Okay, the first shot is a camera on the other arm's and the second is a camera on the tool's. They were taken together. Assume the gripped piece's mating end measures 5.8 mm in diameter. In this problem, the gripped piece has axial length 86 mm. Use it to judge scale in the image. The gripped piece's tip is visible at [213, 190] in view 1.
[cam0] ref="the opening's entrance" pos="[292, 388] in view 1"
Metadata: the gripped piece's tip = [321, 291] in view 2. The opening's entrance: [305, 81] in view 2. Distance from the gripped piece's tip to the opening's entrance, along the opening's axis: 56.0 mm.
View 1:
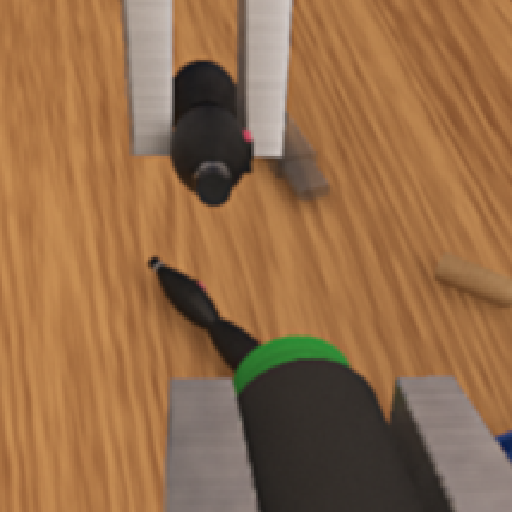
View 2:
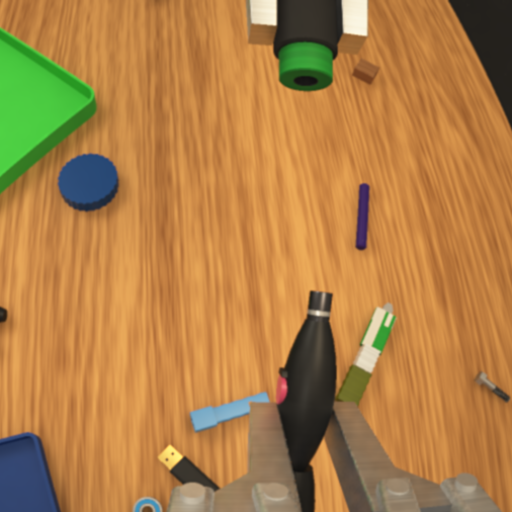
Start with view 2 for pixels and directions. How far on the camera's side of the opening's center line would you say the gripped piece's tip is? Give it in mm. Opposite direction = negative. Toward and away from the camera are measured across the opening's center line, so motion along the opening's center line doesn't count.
+2.7
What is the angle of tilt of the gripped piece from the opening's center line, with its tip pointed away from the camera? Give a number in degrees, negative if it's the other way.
-3.5
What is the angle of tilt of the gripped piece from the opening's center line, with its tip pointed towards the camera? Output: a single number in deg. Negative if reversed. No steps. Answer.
+3.5
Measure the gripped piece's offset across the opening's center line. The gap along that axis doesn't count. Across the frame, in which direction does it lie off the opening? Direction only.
right
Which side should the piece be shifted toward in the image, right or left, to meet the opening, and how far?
Left, 5.0 mm
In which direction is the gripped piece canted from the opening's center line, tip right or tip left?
Right
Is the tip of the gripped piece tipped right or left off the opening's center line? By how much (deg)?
4.4° right
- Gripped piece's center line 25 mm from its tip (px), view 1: [209, 150]
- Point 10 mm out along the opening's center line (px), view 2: [305, 115]
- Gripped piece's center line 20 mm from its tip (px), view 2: [310, 372]
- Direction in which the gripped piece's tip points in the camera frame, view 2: [0.12, -0.99, -0.04]
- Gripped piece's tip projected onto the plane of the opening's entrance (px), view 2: [324, 77]
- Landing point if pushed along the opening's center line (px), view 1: [258, 361]
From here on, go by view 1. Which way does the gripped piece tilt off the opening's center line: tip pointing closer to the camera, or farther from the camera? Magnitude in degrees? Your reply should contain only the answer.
5.2° closer
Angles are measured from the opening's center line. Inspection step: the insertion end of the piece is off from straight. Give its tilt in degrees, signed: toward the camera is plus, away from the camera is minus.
5.2°
